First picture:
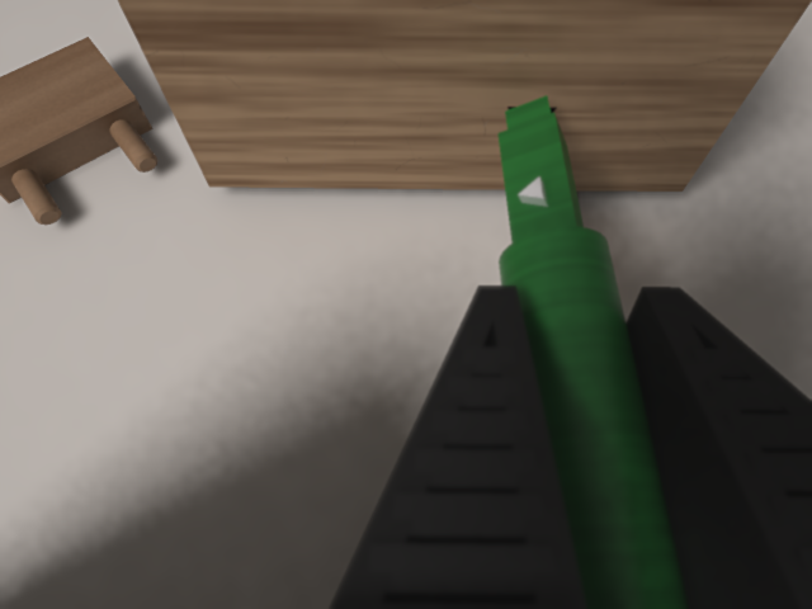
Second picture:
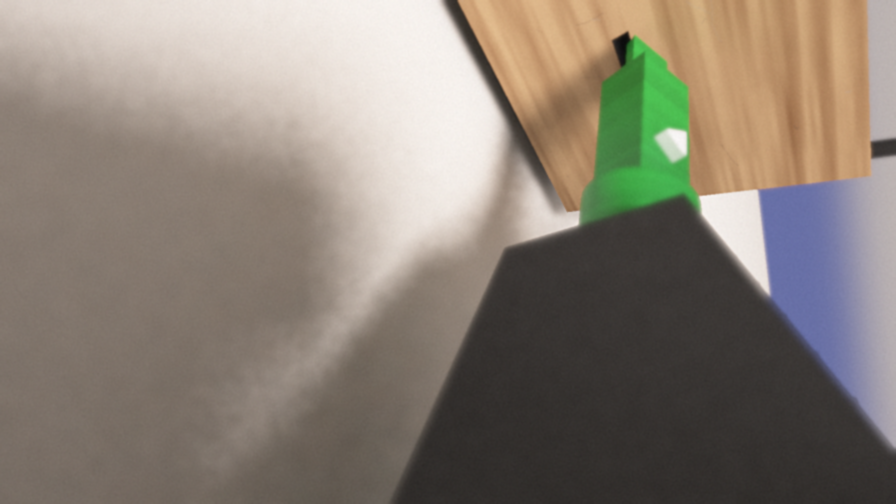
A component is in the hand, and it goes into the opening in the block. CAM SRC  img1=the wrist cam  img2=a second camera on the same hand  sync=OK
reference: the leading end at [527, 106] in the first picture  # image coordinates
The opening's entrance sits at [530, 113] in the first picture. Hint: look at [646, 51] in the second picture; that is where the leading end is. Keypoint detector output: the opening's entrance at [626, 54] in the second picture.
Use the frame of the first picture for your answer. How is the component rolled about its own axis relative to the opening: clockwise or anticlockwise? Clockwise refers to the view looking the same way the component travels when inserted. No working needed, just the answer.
Anticlockwise
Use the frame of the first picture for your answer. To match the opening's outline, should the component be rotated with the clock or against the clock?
with
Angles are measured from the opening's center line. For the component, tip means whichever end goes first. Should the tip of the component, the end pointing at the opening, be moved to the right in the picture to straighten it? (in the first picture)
Yes
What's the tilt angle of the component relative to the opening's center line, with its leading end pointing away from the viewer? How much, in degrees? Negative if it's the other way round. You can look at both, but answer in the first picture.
1
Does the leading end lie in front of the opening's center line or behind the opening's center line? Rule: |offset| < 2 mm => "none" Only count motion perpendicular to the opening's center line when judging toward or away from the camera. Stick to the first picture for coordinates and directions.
In front
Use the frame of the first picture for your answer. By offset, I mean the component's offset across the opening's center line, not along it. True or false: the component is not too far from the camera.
True
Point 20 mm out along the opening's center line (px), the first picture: [542, 218]
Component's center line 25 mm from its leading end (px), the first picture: [550, 244]
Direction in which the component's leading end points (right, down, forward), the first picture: [-0.03, -0.88, 0.47]
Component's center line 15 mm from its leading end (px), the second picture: [643, 131]
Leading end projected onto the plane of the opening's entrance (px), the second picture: [646, 42]
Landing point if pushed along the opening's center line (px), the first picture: [526, 97]
